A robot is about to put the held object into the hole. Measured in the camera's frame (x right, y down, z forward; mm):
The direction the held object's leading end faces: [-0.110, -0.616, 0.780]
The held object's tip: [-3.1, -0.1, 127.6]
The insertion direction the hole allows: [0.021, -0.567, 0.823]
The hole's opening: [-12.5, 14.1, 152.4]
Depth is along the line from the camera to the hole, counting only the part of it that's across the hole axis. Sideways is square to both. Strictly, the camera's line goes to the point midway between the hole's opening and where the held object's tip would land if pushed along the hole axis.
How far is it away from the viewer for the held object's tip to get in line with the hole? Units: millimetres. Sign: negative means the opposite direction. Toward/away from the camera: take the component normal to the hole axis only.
+27
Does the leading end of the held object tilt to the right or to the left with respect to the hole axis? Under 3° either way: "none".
left
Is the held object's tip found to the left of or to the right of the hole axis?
right
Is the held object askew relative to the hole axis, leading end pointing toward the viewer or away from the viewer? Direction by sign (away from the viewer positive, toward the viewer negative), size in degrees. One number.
-3
